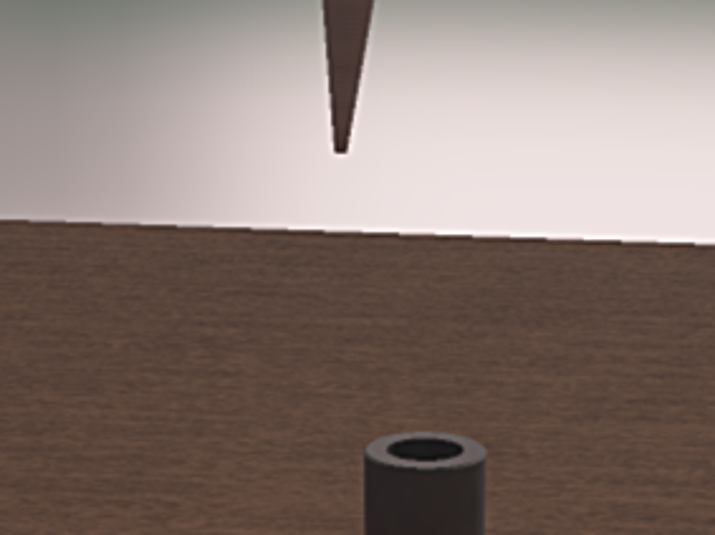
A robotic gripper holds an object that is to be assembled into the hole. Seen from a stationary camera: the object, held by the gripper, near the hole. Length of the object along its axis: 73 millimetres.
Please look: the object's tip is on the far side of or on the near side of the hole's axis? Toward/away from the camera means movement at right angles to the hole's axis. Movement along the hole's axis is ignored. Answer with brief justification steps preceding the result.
Tip at [340, 151], hole at [425, 449]
Gap along the axis ≈ 42.2 mm
Pushed straight in, it lands at [343, 445]
Its miss has a component of 3.9 px to the far side
Scale that way ≈ 2.14 px/mm
Offset = 3.9 / 2.14 = 1.8 mm
Answer: far side
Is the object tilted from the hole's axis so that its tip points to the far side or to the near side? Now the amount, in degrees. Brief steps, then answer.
Tip at [340, 151]
10 mm back along its center line: [344, 80]
If it were straight, that would be at [339, 78]
The difference has a component of 1.6 px to the near side
At about 1.3 px/mm, that's 1.6 / 1.3 = 1.2 mm
Its upper end leans asin(1.2 / 10) = 7° that way, so its tip points to the far side
Answer: 7° to the far side
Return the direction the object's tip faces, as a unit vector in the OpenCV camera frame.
[-0.10, 0.88, 0.47]
